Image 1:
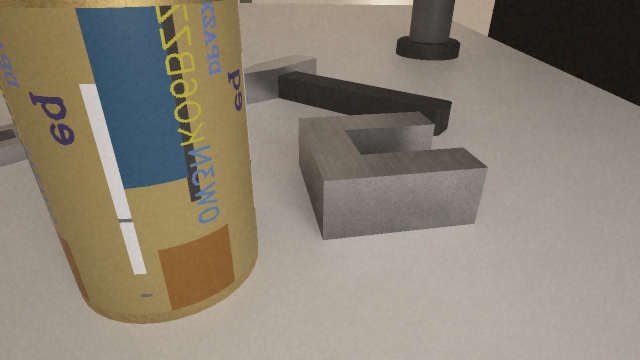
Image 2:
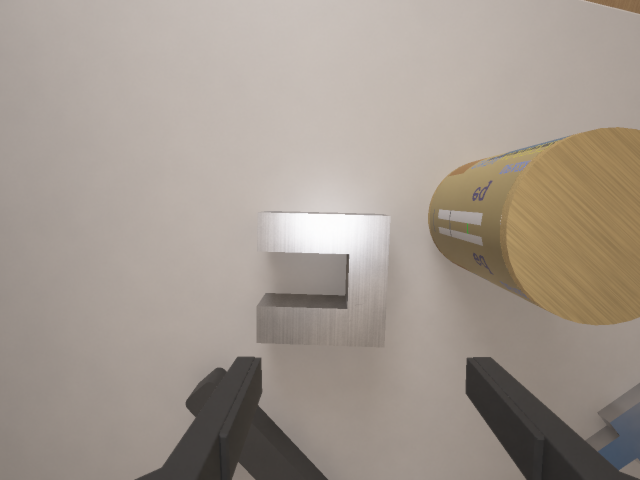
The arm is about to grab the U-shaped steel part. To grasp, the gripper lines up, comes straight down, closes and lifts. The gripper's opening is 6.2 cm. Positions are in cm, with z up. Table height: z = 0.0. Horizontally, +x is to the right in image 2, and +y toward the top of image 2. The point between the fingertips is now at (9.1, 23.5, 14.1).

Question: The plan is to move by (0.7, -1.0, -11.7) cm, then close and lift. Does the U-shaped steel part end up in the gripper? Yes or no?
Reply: No
